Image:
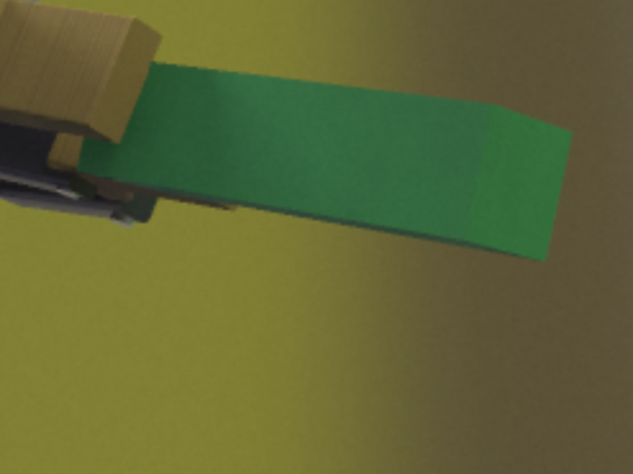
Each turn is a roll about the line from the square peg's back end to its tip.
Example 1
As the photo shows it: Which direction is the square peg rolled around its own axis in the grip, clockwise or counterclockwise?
counterclockwise

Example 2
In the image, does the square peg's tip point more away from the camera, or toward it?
toward
